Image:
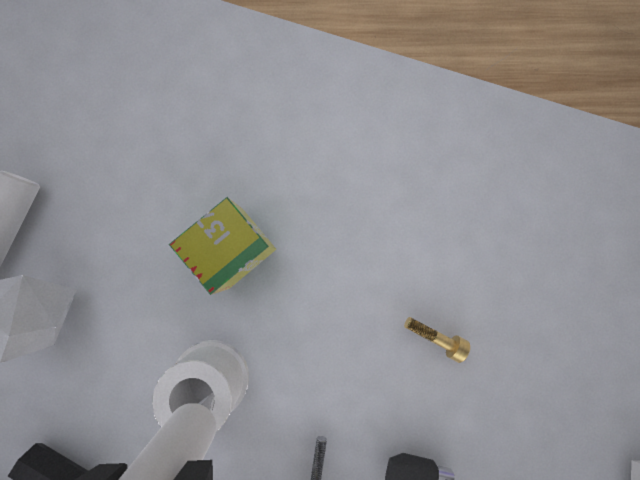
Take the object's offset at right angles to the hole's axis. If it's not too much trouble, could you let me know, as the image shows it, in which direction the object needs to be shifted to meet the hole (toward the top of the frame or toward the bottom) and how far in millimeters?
Toward the bottom of the frame, 1.9 mm
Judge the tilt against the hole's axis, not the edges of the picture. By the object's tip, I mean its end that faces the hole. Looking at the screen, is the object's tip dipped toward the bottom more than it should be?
No
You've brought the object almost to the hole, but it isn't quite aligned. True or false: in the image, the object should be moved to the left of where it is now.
True
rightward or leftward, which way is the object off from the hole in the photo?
rightward
